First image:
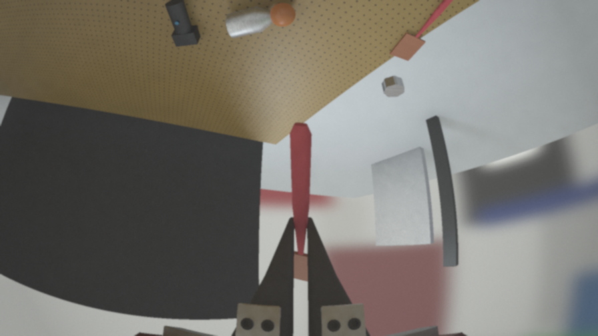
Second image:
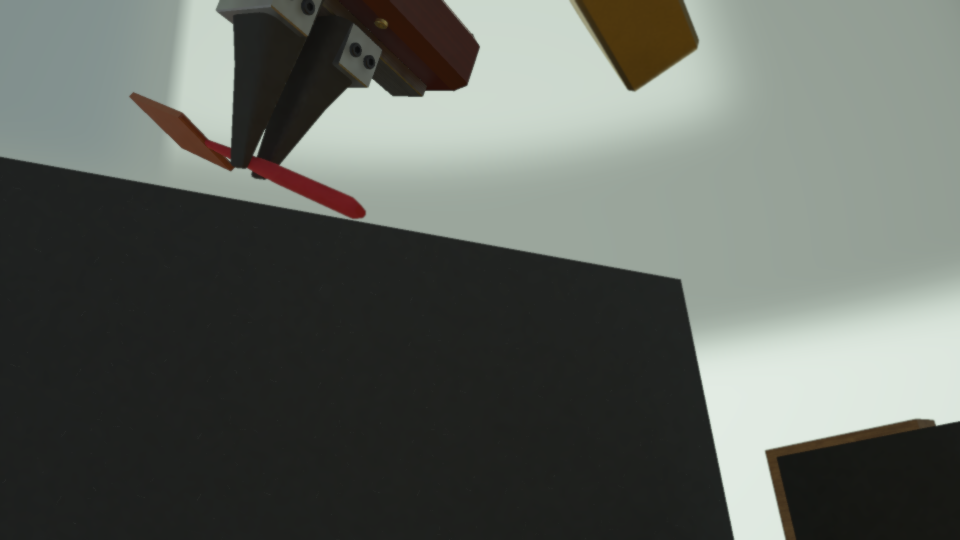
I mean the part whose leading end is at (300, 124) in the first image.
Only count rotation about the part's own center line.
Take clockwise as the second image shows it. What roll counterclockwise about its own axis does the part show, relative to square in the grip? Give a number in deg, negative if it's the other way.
-15

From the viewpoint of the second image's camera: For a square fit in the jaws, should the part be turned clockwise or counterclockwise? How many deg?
counterclockwise, 15°

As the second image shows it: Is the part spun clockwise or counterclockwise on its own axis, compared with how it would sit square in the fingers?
clockwise
